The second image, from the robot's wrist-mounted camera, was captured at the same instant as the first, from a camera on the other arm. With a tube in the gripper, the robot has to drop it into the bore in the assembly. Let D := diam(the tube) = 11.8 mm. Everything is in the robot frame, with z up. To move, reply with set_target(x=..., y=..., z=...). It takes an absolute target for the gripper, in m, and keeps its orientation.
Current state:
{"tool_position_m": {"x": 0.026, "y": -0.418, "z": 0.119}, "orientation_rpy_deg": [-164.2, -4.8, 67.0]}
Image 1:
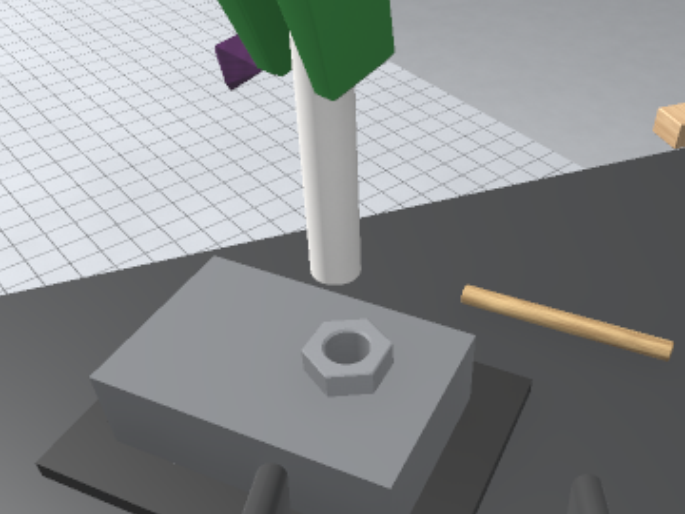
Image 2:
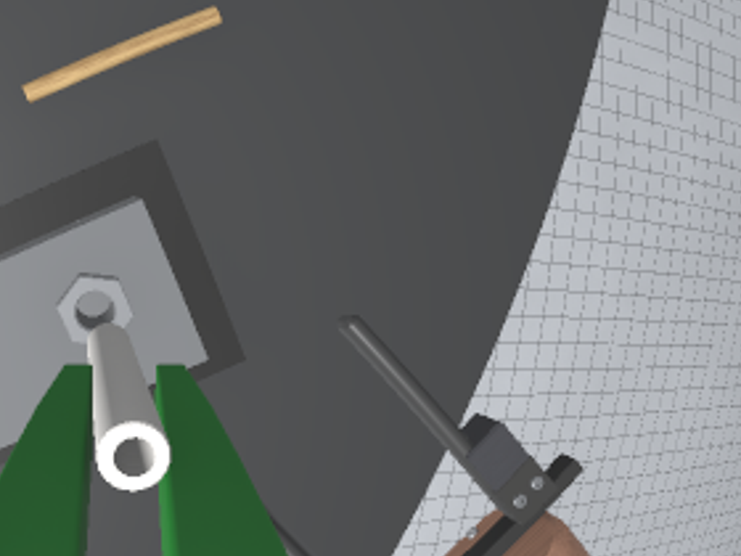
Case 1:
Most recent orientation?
[-164.2, -4.8, 67.0]
